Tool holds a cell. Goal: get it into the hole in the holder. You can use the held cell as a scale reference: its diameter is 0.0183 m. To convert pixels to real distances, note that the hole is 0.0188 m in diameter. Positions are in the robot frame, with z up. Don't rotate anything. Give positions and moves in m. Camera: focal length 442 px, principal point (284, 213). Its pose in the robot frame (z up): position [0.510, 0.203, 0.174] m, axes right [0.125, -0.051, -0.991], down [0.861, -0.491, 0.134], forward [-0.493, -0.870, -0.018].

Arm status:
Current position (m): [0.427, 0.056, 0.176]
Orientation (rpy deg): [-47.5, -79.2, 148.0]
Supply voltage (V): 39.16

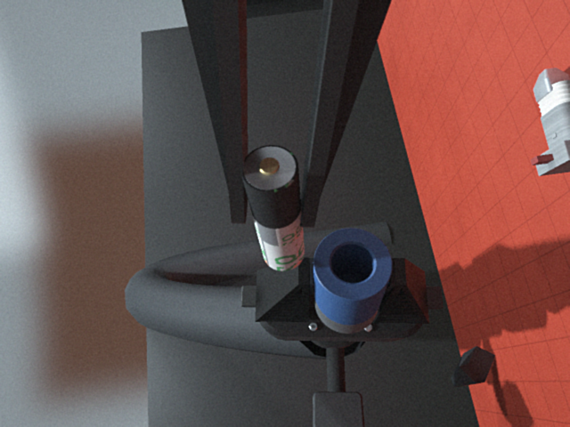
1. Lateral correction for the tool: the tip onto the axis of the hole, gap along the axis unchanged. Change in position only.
[0.008, 0.001, -0.029]
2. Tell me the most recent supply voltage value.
39.16 V
